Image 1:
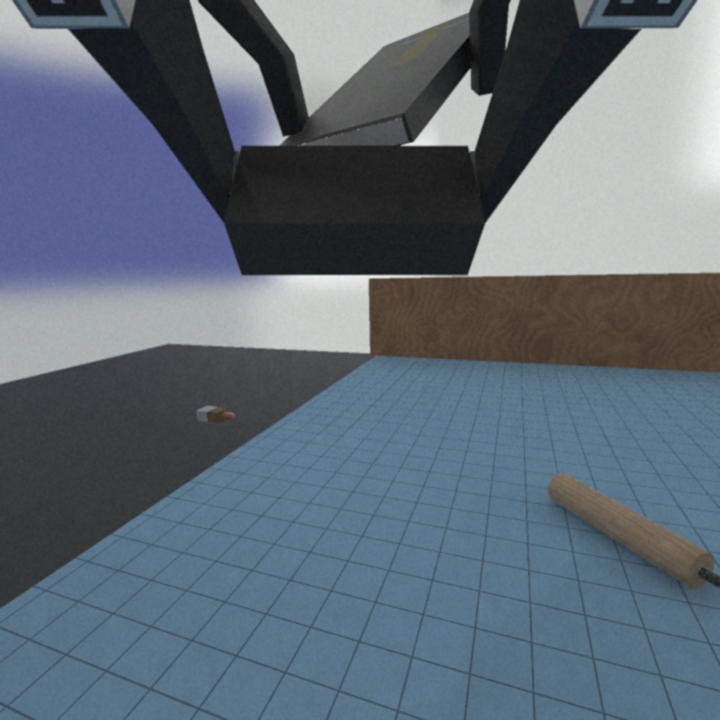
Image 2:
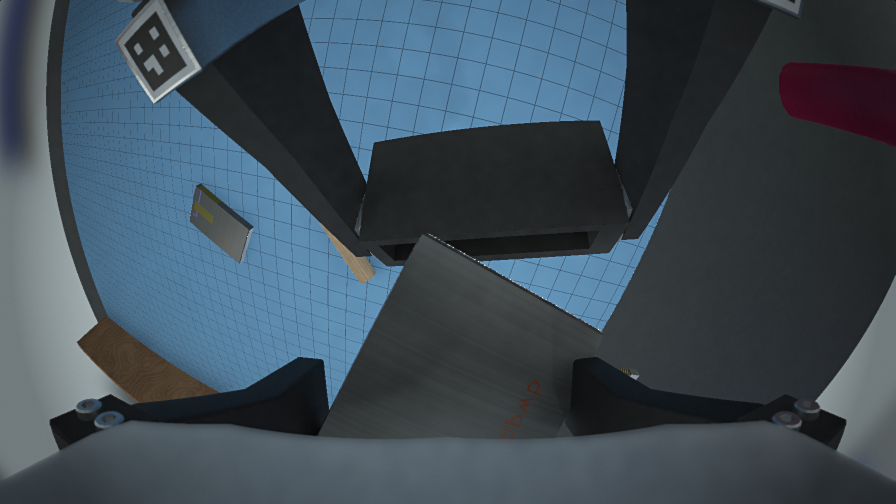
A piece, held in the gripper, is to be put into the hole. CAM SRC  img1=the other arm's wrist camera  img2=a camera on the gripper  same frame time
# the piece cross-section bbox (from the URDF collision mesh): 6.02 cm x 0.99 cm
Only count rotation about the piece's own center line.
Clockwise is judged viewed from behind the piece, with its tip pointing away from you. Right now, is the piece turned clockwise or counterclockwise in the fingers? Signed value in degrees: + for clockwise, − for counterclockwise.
14
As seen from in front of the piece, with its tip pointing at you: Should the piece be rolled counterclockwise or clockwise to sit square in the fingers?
Clockwise
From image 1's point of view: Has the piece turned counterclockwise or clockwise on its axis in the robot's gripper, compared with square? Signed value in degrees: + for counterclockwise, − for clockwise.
14
